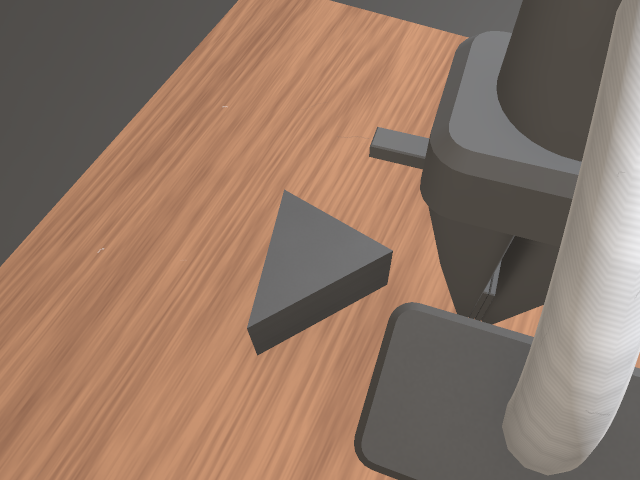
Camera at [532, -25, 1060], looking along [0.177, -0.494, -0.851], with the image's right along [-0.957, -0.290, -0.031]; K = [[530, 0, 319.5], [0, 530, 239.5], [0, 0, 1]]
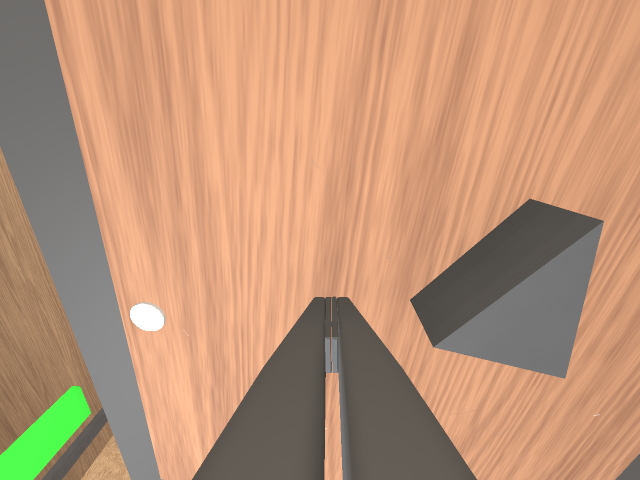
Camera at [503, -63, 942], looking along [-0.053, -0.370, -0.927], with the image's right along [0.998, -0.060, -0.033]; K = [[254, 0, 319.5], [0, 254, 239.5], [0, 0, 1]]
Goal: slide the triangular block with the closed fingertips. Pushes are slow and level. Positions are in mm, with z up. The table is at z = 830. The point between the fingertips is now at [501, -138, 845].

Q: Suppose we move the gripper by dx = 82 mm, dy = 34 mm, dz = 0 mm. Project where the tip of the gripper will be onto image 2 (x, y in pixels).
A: [535, 235]

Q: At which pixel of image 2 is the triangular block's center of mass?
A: [502, 298]

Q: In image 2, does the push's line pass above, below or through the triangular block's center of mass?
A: Above it

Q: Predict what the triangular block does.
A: It slides, and turns clockwise by about 15° (seen from above).

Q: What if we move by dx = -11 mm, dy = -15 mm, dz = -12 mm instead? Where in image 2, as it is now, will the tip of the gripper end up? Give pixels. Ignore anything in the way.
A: [312, 322]
